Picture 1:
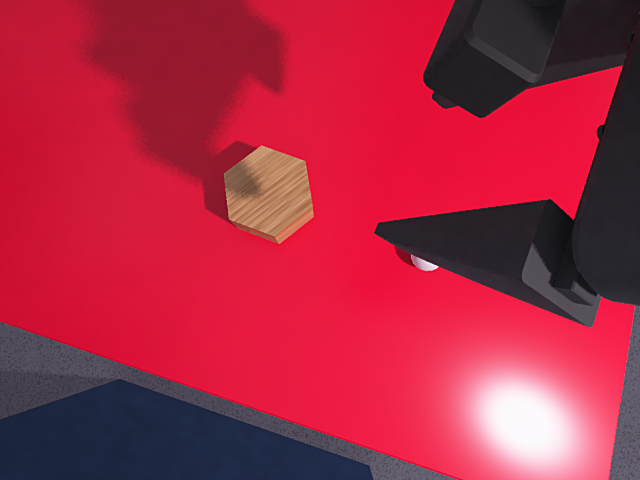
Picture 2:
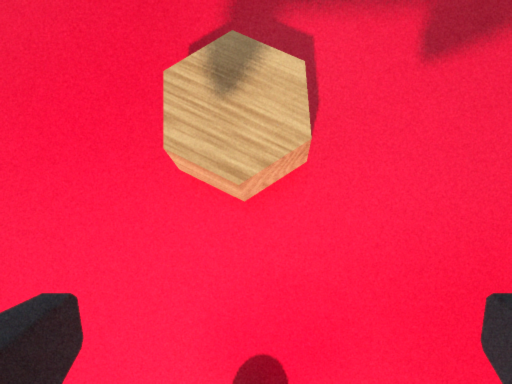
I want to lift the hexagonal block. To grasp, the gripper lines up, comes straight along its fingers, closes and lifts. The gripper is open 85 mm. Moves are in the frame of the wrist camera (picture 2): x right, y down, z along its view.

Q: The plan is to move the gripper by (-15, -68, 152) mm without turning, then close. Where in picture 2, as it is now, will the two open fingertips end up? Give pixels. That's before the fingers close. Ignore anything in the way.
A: (162, 119) and (313, 116)

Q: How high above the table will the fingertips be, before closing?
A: 21 mm

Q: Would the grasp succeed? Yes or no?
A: Yes

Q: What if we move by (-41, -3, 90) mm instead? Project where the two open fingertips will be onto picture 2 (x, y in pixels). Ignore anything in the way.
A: (68, 249) and (269, 248)
